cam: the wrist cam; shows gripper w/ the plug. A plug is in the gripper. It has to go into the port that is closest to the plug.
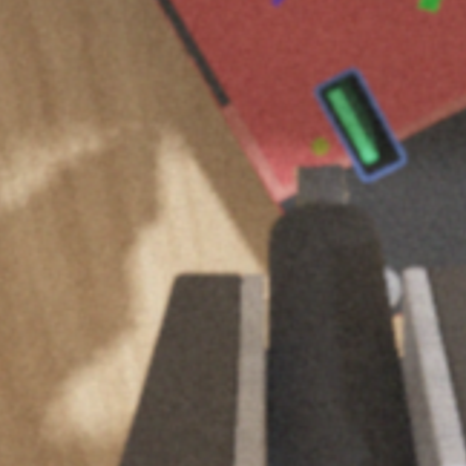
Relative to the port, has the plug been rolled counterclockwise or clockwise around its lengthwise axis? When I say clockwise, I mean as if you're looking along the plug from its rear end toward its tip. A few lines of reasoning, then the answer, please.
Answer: Across its tip, its midline runs from [296, 223] to [344, 222]
Matched to the port, that would run from [299, 233] to [341, 212]
So it's rolled about 27° clockwise
Final answer: clockwise
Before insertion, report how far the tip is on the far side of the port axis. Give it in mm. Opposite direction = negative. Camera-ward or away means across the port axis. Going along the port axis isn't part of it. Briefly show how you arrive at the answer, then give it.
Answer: Tip at [320, 222], port at [360, 125]
Gap along the axis ≈ 30.0 mm
Pushed straight in, it lands at [311, 112]
Its miss has a component of 19.0 px towards the camera
Scale that way ≈ 8.28 px/mm
Offset = 19.0 / 8.28 = 2.3 mm
Final answer: -2.3
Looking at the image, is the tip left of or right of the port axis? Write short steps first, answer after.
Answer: Tip at [320, 222], port at [360, 125]
Gap along the axis ≈ 30.0 mm
Pushed straight in, it lands at [311, 112]
Its miss has a component of 47.0 px left
Scale that way ≈ 8.79 px/mm
Offset = 47.0 / 8.79 = 5.3 mm
Final answer: left
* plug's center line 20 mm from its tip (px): [328, 325]
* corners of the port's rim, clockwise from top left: [316, 90], [354, 70], [403, 160], [366, 178]
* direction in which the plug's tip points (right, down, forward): [-0.01, -0.47, 0.88]
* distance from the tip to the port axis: 5.8 mm
